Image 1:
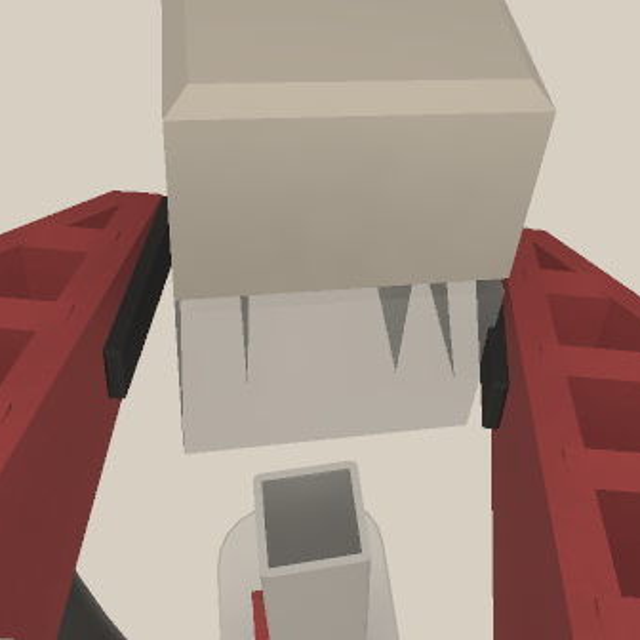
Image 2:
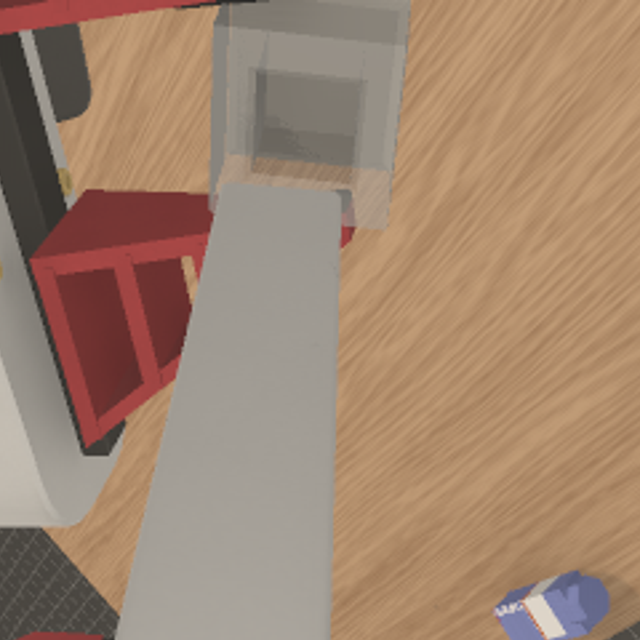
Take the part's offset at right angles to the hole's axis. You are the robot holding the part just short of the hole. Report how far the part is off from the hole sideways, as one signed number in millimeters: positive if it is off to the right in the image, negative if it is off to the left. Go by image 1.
+1.8 mm
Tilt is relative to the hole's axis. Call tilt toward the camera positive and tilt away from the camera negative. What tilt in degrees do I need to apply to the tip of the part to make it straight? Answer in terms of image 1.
-3.3°
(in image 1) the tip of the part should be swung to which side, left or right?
right
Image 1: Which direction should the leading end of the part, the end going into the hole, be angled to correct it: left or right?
right
